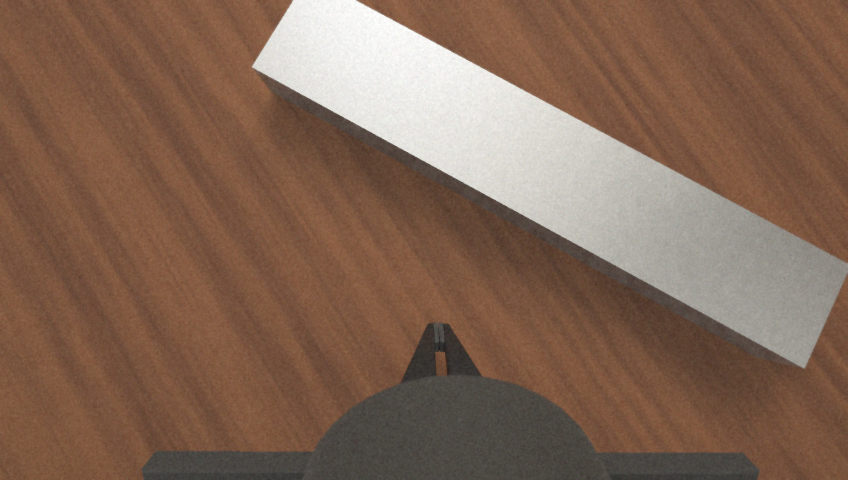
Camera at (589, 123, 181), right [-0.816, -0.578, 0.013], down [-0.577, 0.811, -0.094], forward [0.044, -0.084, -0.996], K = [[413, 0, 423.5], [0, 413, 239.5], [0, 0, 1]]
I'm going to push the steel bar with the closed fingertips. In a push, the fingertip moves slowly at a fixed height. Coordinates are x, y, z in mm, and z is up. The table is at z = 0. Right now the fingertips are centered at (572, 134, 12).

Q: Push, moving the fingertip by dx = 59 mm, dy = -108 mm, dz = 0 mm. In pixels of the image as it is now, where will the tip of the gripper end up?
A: (470, 37)

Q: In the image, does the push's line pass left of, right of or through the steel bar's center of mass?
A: Left of it

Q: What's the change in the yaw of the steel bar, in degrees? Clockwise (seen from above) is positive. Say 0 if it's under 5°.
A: 27

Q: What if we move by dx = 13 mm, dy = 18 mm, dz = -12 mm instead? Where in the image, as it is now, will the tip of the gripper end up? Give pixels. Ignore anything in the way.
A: (386, 340)

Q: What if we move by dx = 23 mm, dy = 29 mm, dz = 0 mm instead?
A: (348, 354)
